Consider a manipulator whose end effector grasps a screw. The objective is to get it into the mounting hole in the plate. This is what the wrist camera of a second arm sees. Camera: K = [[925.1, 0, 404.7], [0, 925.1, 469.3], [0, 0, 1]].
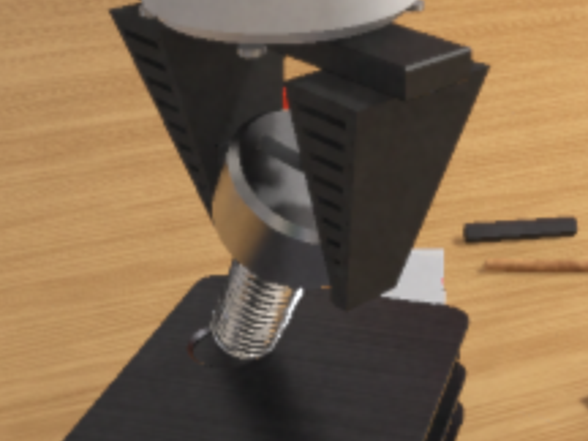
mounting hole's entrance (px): x=228, y=344
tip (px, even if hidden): x=243, y=331
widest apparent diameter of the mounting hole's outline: 72 px
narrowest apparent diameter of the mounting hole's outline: 39 px
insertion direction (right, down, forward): [0.00, 0.75, 0.66]
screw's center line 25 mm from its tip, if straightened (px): x=232, y=254
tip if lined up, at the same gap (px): x=225, y=330
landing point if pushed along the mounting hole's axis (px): x=245, y=345
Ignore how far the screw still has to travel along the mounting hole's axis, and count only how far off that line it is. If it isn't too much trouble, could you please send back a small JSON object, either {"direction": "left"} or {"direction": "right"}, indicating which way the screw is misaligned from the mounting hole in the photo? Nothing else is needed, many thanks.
{"direction": "right"}
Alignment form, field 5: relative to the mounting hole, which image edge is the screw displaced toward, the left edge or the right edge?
Right edge
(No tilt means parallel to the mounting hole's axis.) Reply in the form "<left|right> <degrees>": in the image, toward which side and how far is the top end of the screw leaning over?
right 16
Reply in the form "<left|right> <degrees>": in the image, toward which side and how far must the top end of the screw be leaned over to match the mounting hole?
left 16
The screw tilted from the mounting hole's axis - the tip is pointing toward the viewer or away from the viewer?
away
